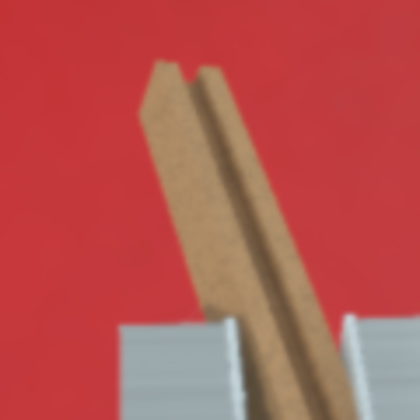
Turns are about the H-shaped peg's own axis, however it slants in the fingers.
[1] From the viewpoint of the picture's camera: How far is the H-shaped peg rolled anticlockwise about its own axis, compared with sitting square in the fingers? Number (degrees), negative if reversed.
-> -16
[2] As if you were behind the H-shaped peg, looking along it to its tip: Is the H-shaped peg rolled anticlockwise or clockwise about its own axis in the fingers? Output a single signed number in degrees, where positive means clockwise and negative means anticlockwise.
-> 16
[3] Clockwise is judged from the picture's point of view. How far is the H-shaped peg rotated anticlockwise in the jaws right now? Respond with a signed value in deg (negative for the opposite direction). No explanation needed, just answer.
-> -16
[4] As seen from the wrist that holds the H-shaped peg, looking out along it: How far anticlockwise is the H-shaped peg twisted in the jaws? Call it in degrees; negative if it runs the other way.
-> -16
